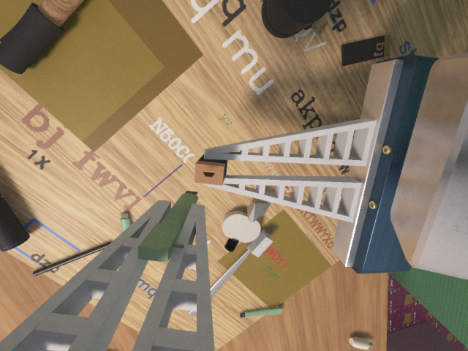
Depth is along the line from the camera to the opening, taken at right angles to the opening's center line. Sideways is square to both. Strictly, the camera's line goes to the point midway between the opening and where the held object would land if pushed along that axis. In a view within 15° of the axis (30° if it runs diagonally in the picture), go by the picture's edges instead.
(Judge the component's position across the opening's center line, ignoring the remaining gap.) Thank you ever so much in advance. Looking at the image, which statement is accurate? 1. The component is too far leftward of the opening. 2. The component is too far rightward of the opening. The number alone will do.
1
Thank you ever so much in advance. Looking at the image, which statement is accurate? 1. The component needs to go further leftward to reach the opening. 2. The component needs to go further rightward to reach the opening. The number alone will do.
2
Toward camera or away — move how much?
6.6 mm toward the camera.
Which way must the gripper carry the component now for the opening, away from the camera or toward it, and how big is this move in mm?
Toward the camera, 6.6 mm.
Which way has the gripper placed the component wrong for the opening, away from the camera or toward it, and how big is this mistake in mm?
Away from the camera, 6.6 mm.
